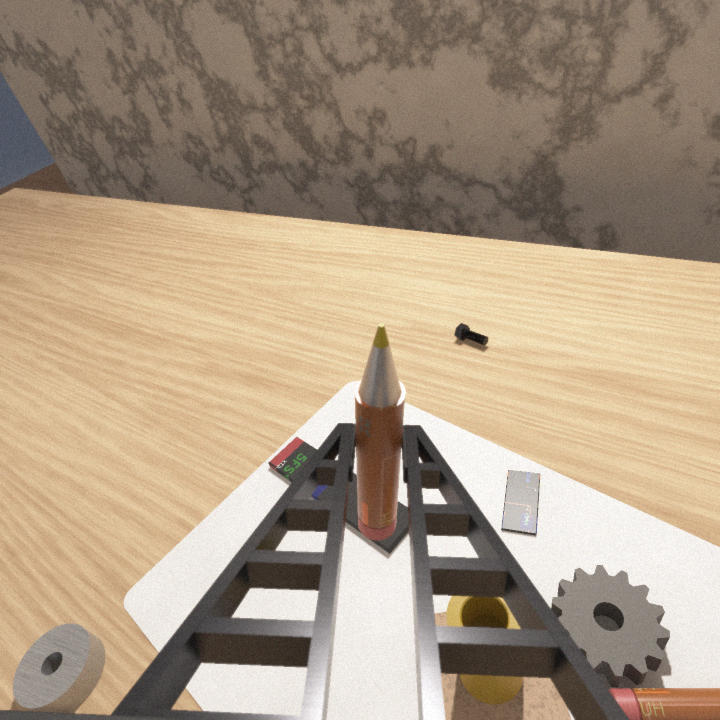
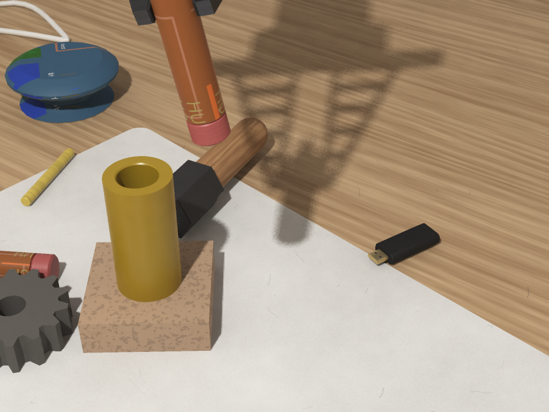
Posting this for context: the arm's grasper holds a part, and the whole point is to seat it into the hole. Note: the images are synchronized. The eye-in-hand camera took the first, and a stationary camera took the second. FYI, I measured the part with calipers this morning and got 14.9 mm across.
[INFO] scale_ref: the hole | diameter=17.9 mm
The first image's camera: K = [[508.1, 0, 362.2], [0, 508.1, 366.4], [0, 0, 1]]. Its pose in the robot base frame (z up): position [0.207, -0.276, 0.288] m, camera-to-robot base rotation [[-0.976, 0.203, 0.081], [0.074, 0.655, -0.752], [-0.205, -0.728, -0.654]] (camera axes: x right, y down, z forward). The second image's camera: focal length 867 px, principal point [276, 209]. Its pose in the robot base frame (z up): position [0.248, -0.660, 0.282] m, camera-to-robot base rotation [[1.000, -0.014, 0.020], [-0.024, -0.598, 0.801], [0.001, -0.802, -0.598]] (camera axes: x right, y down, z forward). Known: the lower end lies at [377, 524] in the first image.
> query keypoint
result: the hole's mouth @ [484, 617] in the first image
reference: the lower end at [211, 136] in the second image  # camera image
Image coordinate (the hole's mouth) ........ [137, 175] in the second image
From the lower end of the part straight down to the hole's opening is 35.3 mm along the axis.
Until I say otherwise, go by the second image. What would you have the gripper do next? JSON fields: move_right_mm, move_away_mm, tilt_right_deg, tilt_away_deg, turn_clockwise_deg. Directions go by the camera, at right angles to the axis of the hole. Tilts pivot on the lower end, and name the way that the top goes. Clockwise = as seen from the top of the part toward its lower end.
{"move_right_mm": -30.3, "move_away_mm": 30.7, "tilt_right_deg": 11, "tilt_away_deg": -3, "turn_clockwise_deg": 0}
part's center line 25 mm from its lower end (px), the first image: [377, 487]
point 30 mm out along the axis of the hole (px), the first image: [480, 582]
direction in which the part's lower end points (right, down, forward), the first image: [0.01, 0.73, 0.68]
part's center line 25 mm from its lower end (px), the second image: [194, 77]
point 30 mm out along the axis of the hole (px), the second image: [130, 113]
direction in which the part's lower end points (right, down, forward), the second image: [0.20, 0.80, 0.57]
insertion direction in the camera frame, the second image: [0.00, 0.80, 0.60]
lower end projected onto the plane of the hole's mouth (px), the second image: [215, 212]
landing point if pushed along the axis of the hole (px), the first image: [392, 566]
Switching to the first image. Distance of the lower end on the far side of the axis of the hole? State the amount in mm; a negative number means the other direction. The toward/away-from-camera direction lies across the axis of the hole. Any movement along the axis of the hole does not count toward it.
29.0
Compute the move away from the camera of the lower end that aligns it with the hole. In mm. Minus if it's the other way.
-29.0
